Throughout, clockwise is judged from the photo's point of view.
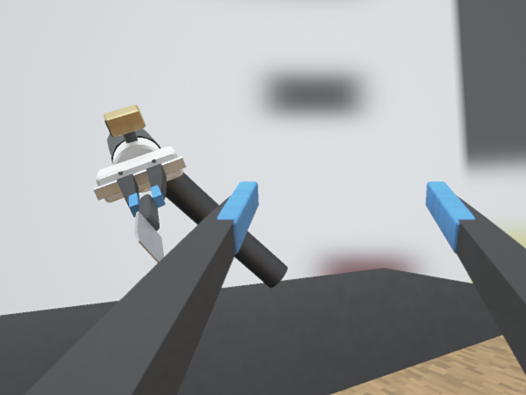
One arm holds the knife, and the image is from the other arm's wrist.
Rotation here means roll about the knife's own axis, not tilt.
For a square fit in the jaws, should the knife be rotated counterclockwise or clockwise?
clockwise
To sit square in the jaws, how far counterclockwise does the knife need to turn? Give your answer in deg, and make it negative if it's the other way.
-16
